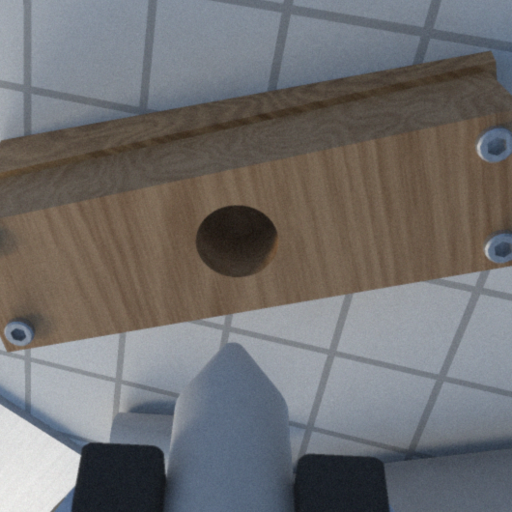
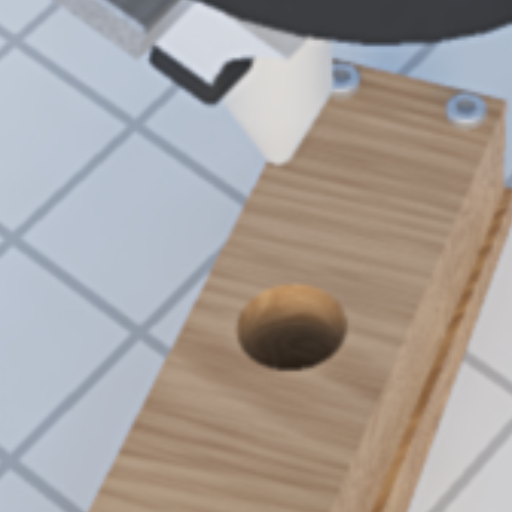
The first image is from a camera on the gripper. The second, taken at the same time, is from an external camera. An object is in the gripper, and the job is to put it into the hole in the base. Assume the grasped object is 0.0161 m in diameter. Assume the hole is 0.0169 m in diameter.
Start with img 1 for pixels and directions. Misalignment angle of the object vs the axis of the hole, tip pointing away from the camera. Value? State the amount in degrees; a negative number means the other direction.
0
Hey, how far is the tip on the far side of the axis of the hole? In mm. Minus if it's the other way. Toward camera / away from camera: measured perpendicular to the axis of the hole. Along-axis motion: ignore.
-1.1
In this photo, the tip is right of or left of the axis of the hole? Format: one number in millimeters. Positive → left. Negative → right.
+0.2
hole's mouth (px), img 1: (236, 242)
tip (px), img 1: (232, 352)
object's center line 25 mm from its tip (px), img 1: (229, 470)
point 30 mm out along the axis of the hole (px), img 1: (235, 327)
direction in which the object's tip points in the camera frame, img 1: [0.08, -0.49, 0.87]
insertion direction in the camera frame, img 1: [0.08, -0.49, 0.87]
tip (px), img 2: (278, 153)
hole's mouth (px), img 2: (292, 327)
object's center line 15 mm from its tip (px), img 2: (275, 79)
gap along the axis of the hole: 38.4 mm
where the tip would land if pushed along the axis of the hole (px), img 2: (284, 325)
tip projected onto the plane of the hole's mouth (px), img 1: (235, 237)
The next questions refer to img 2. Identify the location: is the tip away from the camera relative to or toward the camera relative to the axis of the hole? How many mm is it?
away, 0.5 mm
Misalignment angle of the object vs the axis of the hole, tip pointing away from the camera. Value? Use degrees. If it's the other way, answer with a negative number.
0
